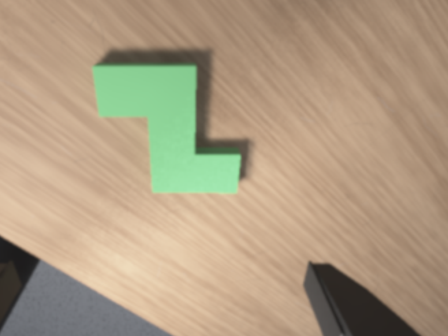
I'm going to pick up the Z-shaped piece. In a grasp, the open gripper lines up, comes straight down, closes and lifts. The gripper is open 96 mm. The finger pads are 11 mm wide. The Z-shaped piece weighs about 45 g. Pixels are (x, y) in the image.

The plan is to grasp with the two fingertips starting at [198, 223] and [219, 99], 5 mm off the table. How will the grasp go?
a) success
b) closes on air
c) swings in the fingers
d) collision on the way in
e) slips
a
